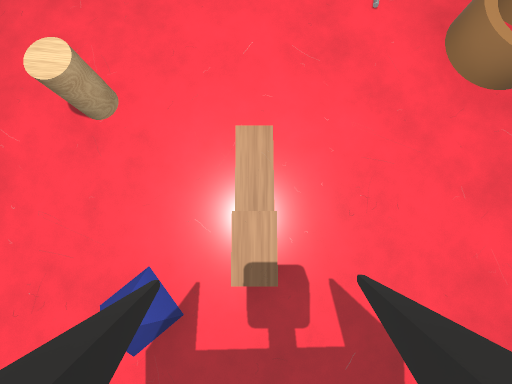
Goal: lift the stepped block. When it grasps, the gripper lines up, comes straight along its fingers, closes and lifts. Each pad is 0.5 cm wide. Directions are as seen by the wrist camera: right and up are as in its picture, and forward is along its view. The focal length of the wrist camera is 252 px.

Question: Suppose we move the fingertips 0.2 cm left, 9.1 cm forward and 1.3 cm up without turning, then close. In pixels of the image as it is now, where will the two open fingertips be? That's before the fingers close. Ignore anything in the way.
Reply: (197, 229) and (312, 226)

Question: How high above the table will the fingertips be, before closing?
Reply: 2.2 cm

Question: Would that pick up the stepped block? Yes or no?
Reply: Yes
